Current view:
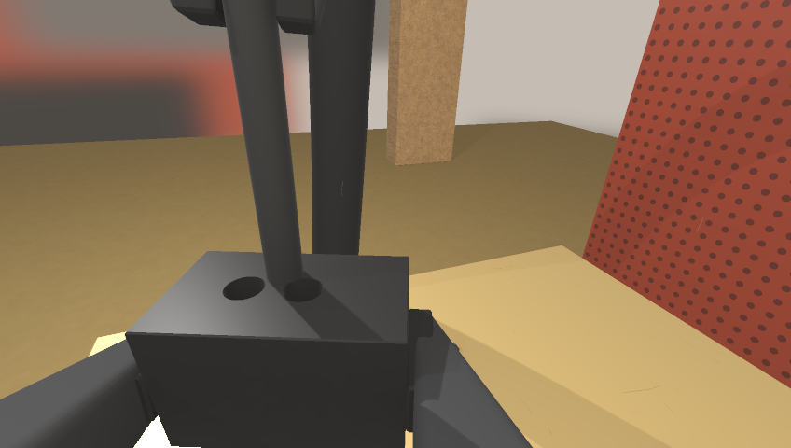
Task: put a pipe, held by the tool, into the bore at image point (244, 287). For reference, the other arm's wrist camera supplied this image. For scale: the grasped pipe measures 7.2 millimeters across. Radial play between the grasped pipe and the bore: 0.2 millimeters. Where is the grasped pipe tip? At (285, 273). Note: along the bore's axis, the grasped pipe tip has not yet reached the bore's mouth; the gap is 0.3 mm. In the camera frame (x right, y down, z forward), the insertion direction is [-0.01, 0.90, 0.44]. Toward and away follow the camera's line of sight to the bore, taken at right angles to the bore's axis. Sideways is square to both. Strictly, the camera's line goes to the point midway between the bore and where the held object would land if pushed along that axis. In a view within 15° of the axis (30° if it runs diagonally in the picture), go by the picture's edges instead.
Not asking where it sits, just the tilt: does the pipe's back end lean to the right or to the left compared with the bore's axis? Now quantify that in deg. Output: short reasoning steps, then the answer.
Tip at (285, 273)
30 mm back along its center line: (265, 121)
If it were straight, that would be at (262, 120)
The difference has a component of 2.2 px to the right
At about 6.43 px/mm, that's 2.2 / 6.43 = 0.3 mm
Its back end leans asin(0.3 / 30) = 1° that way, so its tip points to the left
Final answer: 1° right
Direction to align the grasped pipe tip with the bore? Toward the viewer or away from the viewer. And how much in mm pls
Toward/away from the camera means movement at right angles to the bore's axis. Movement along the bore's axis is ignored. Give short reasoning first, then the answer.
Tip at (285, 273), bore at (244, 287)
Gap along the axis ≈ 0.3 mm
Pushed straight in, it lands at (285, 274)
Its miss has a component of 4.5 px away from the viewer
Scale that way ≈ 2.78 px/mm
Offset = 4.5 / 2.78 = 1.6 mm
Final answer: 1.6 mm toward
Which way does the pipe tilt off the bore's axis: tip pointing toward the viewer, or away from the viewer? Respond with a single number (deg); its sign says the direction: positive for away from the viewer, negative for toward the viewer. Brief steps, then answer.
Tip at (285, 273)
30 mm back along its center line: (265, 121)
If it were straight, that would be at (262, 120)
The difference has a component of 1.3 px toward the viewer
At about 1.19 px/mm, that's 1.3 / 1.19 = 1.1 mm
Its back end leans asin(1.1 / 30) = 2° that way, so its tip points away from the viewer
Final answer: 2
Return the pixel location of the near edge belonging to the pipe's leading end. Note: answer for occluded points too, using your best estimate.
(287, 283)
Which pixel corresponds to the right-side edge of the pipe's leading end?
(303, 269)
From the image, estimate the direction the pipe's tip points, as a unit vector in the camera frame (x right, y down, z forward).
[-0.03, 0.89, 0.46]
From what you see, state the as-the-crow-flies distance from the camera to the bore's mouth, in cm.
7.6 cm
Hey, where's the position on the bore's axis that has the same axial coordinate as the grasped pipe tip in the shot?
(244, 286)
